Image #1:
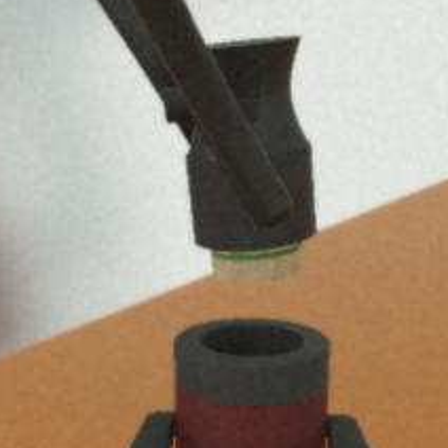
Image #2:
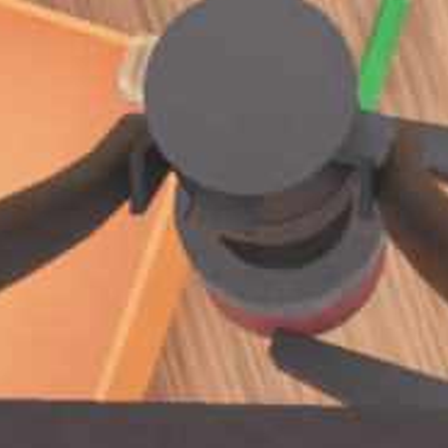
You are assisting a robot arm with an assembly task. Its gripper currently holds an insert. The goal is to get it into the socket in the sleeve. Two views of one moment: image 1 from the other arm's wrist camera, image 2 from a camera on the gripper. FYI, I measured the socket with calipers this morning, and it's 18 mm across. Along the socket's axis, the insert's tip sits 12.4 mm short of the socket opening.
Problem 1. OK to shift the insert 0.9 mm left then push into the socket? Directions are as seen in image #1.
Not yet. Swing the insert's tail end 6 degrees right, pivoting on its tip. Then make that move, and slide it straight in.
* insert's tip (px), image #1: (258, 270)
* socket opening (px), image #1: (251, 339)
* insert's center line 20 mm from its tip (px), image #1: (248, 153)
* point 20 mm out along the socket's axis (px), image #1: (253, 226)
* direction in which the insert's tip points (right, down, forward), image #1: [0.11, 0.93, 0.35]
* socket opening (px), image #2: (281, 198)
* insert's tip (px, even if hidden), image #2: (275, 163)
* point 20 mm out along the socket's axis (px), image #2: (270, 151)
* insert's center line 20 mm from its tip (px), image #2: (263, 128)
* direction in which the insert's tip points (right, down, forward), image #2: [-0.02, 0.29, 0.96]
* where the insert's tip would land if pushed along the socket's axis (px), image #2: (281, 191)
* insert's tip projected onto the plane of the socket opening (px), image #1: (257, 339)
